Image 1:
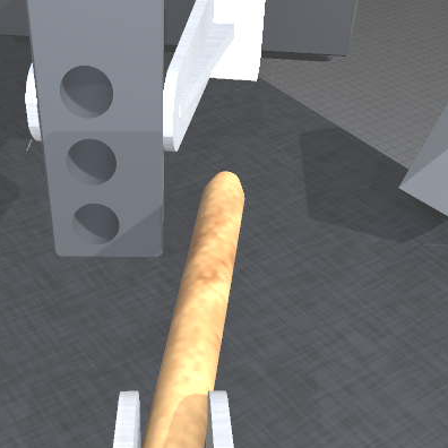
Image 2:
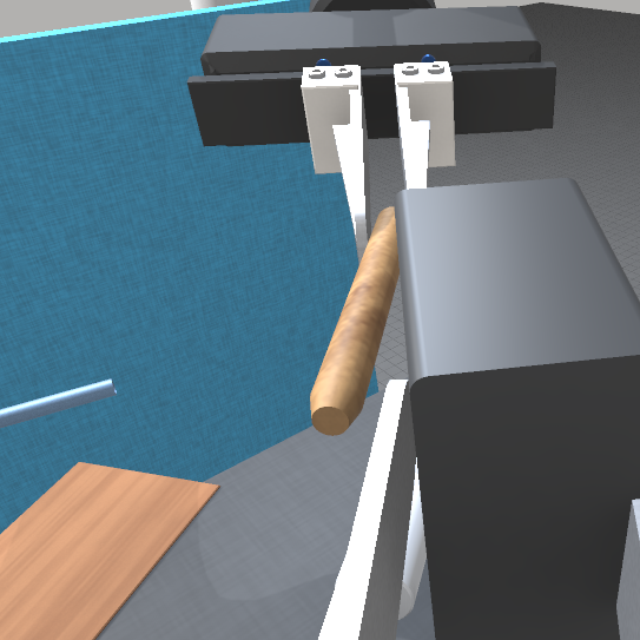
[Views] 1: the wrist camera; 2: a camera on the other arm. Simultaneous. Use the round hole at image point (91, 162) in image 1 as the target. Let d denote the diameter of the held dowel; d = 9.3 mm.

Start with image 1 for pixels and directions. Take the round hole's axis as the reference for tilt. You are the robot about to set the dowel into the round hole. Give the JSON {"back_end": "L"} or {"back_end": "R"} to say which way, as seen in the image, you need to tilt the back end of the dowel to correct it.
{"back_end": "R"}
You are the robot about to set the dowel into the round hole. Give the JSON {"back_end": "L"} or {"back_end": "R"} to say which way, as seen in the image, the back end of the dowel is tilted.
{"back_end": "L"}
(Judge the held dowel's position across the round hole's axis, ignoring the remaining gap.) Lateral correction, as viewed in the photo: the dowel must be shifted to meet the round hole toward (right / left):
Left
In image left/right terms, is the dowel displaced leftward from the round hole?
No
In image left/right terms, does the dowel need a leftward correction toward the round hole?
Yes
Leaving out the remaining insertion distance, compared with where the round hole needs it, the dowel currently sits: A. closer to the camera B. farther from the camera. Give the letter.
B
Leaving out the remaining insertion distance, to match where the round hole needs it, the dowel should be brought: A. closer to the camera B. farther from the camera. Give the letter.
A
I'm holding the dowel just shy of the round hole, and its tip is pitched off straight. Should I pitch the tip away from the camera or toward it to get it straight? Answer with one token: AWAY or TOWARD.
AWAY
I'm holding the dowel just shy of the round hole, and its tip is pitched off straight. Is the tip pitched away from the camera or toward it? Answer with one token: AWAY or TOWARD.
TOWARD
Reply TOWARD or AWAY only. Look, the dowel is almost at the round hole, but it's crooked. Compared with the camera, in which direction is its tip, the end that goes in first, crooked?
TOWARD
